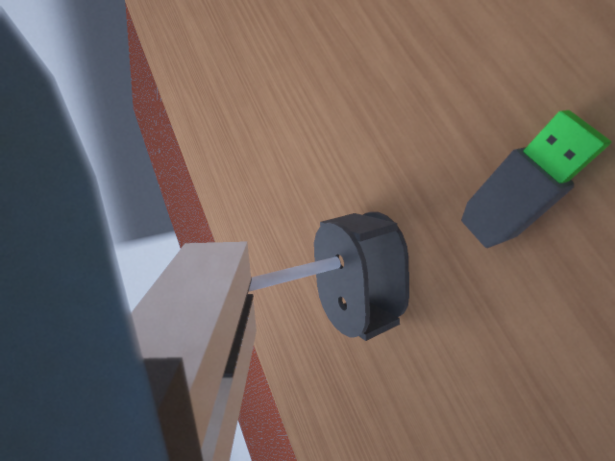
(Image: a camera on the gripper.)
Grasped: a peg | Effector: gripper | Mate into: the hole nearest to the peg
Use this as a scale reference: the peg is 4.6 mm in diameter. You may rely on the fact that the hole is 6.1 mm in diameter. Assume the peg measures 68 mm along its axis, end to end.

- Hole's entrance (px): [339, 261]
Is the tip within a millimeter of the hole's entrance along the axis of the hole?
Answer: Yes
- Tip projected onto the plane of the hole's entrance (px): [339, 261]
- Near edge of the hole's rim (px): [343, 260]
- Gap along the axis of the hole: 0.3 mm
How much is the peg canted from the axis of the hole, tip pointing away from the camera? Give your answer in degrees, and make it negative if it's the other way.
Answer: 2
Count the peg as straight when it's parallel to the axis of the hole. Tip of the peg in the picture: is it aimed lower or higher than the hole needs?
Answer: lower
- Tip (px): [338, 262]
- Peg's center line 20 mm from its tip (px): [295, 273]
